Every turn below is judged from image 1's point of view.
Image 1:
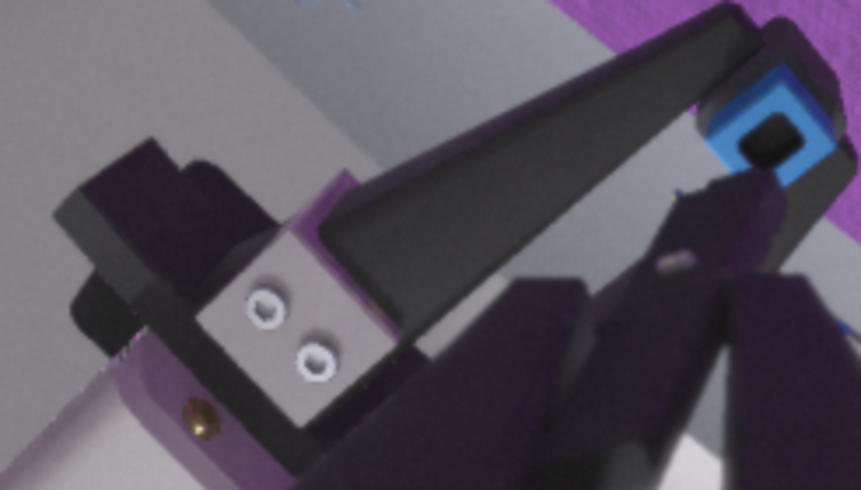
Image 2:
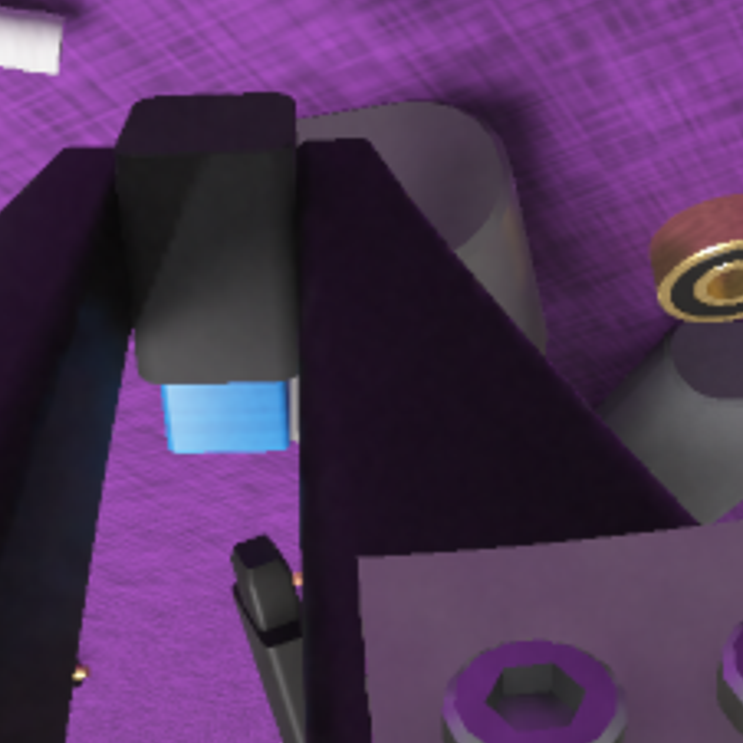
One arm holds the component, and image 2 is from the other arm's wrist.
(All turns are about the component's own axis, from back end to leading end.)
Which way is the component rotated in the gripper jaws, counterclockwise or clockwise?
Counterclockwise
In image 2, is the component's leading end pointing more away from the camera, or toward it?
Toward
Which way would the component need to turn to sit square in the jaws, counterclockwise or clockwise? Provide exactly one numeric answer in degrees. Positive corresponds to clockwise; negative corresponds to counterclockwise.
18
